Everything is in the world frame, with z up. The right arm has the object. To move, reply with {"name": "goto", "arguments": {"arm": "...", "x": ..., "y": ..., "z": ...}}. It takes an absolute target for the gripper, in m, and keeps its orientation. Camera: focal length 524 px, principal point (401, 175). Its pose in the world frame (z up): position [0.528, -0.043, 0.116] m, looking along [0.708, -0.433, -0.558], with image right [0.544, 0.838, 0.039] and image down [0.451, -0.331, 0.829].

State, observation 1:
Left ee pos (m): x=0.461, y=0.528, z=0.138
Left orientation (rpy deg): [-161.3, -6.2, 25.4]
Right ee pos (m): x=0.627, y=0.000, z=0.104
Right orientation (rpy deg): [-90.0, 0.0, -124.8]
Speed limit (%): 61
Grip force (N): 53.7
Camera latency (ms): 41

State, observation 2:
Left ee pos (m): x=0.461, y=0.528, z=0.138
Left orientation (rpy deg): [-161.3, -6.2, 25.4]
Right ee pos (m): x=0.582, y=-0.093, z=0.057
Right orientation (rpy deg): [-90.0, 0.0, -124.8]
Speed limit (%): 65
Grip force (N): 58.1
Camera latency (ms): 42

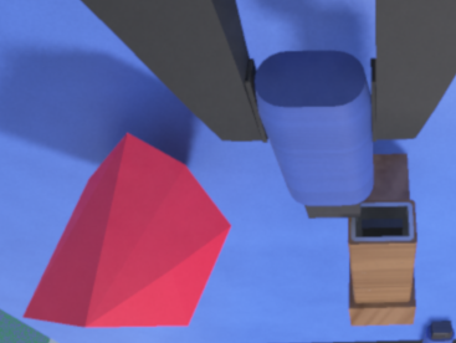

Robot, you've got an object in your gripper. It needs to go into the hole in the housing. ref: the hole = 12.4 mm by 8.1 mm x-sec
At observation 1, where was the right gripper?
x=0.627, y=0.000, z=0.104
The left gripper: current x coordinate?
0.461 m
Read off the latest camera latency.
42 ms
